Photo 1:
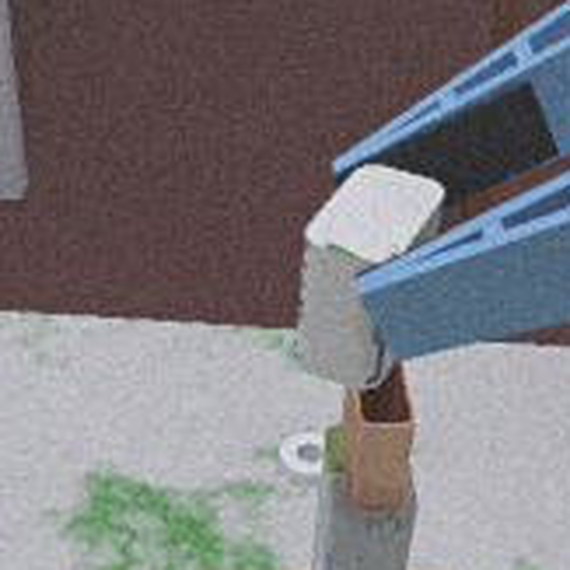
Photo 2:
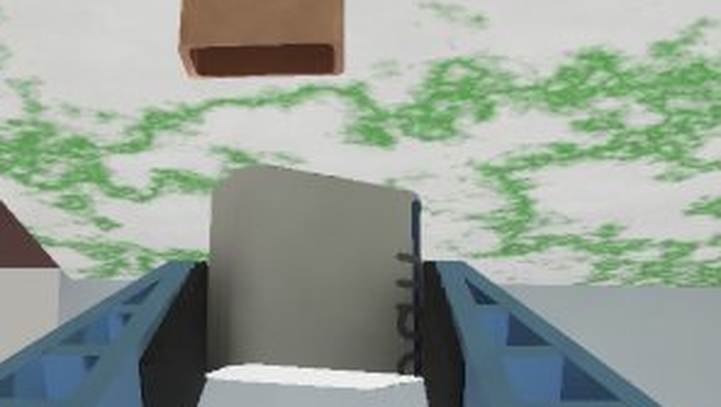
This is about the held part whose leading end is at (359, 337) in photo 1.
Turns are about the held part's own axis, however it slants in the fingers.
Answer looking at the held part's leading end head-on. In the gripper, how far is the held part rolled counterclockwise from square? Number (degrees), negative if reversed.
+28
